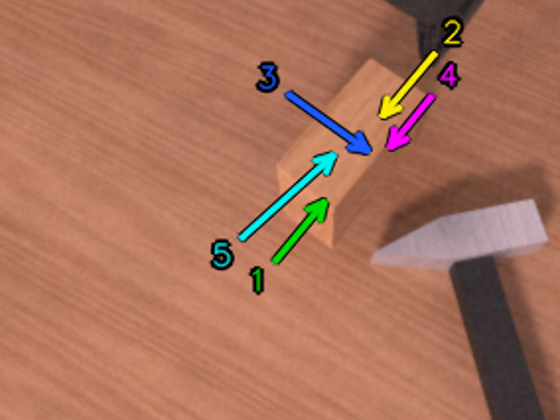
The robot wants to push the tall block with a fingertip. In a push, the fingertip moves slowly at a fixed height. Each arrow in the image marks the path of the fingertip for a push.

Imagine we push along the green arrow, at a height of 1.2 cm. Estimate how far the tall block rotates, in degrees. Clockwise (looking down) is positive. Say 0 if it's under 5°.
0
